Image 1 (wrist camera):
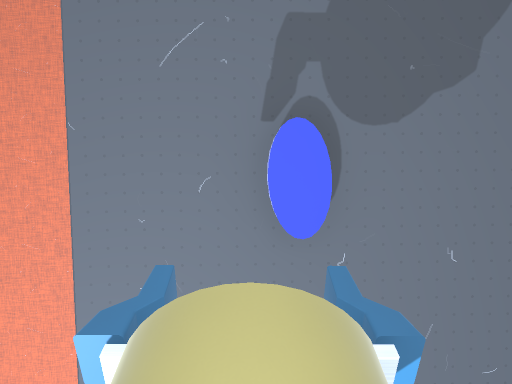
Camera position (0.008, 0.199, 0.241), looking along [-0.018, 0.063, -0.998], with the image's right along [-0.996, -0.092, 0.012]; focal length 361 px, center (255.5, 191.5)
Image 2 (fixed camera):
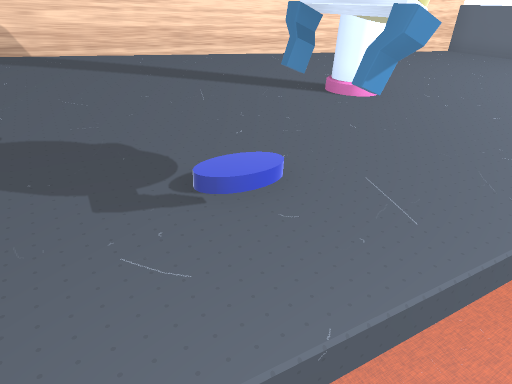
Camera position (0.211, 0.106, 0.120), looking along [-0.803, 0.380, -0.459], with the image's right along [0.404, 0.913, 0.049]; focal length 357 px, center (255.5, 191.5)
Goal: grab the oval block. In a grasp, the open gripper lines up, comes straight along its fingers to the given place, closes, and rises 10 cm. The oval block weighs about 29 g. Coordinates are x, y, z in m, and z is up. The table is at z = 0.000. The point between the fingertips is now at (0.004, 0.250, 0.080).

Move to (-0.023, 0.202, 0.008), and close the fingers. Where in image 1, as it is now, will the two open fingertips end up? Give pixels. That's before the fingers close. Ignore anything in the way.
(246, 177) and (351, 178)

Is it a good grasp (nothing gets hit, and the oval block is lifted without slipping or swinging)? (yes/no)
yes

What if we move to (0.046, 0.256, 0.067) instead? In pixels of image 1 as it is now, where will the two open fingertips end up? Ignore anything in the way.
(94, 278) and (234, 279)

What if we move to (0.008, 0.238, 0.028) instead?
(189, 234) and (304, 235)

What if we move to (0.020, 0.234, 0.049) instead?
(159, 231) and (286, 232)
